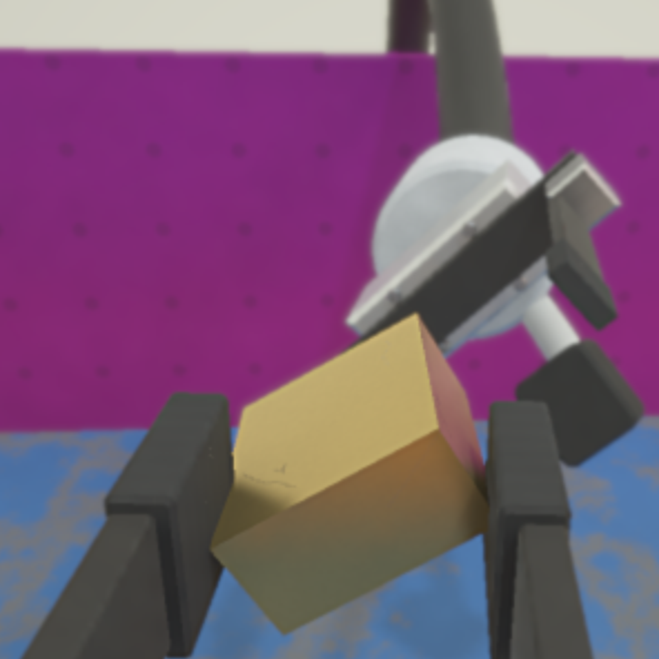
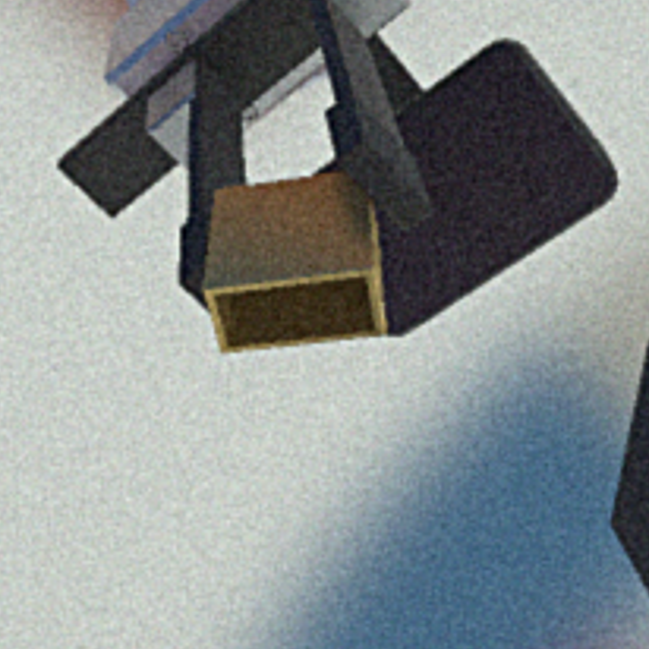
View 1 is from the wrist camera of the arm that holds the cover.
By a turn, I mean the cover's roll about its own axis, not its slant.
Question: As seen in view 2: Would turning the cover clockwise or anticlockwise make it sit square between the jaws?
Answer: anticlockwise

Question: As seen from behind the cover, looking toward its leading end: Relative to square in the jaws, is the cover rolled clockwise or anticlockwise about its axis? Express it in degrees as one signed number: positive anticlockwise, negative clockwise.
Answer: 30

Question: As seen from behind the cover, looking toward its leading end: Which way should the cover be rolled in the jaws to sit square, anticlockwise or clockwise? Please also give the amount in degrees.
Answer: 30° clockwise

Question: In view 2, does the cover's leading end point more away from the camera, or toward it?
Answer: toward
